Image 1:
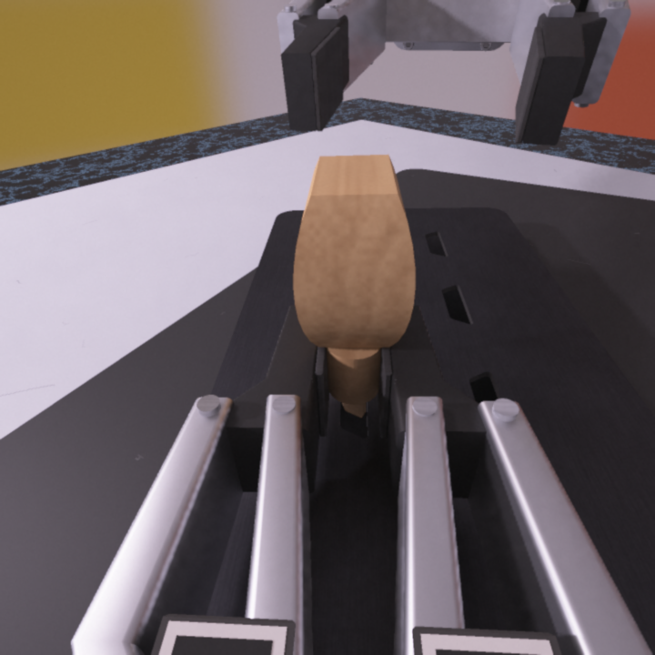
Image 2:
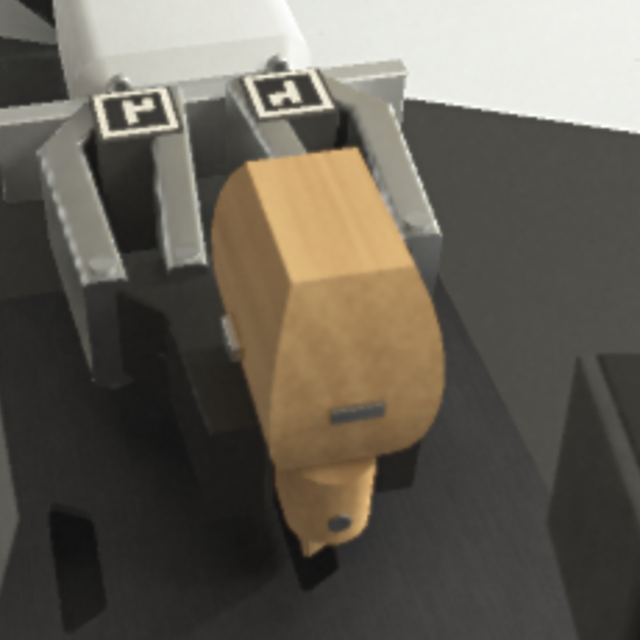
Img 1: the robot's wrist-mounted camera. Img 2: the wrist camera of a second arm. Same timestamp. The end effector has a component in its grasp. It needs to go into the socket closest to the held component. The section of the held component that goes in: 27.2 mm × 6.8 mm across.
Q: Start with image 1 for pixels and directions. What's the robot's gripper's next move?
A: It's lined up and straight, so slide it straight in.
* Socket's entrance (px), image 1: [353, 401]
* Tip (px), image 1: [353, 391]
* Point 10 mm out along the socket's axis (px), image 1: [353, 377]
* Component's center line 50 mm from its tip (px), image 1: [353, 237]
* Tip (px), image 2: [304, 508]
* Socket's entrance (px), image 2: [303, 523]
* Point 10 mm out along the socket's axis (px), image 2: [306, 488]
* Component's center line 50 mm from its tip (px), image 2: [320, 293]
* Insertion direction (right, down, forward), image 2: [0.03, 0.68, 0.73]
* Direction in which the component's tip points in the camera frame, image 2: [0.02, 0.68, 0.73]
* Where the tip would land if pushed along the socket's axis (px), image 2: [303, 523]
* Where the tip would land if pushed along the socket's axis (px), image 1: [353, 401]
